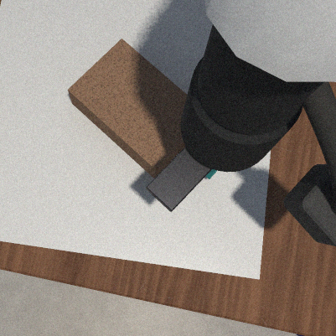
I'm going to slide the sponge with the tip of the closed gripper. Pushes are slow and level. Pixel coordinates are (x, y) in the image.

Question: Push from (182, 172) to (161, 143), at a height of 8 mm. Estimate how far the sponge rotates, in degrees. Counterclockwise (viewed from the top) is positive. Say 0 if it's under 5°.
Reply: 0
